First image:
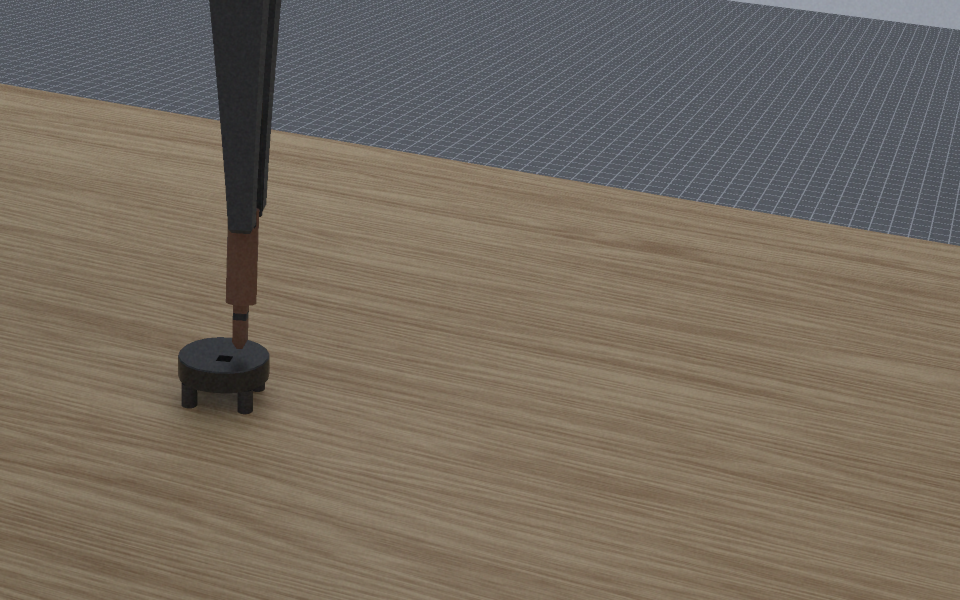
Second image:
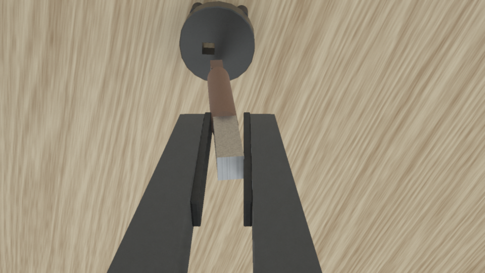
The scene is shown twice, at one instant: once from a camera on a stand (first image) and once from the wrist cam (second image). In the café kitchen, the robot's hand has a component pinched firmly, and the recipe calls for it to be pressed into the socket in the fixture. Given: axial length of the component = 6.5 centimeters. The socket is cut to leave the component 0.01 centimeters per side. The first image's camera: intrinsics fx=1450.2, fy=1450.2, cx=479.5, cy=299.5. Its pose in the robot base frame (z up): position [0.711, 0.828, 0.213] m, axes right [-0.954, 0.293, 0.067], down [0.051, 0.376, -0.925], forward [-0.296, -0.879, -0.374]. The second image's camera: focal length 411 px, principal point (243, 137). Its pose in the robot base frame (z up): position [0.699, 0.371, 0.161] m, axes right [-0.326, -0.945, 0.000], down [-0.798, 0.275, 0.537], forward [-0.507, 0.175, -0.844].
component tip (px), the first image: (239, 348)
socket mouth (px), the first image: (224, 358)
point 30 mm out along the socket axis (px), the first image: (224, 271)
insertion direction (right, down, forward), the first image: [-0.07, 0.93, 0.37]
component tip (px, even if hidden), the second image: (215, 62)
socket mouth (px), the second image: (208, 48)
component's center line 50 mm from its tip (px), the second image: (226, 134)
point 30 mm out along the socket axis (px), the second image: (201, 83)
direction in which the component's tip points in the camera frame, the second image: [-0.11, -0.53, 0.84]
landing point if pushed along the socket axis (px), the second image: (216, 60)
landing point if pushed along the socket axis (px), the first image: (239, 355)
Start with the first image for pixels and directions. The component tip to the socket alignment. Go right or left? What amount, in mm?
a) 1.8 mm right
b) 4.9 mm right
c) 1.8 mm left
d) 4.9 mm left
d
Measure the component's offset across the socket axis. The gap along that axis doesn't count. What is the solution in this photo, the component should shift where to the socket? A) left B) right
A
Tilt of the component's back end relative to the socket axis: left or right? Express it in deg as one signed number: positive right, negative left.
1
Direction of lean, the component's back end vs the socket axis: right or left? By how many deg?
right, 1°
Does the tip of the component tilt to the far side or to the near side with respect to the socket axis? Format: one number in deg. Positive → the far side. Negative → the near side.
-6
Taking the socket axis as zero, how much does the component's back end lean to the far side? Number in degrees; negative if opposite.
6
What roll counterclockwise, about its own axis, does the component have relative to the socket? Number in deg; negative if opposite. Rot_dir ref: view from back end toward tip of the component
4
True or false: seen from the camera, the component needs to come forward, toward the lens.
True
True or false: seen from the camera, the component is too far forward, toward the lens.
False
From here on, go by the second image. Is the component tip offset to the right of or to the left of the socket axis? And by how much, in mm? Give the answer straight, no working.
right, 3.7 mm
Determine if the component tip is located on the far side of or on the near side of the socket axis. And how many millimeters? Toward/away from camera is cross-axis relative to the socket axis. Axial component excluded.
far side, 3.7 mm
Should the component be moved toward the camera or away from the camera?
toward the camera
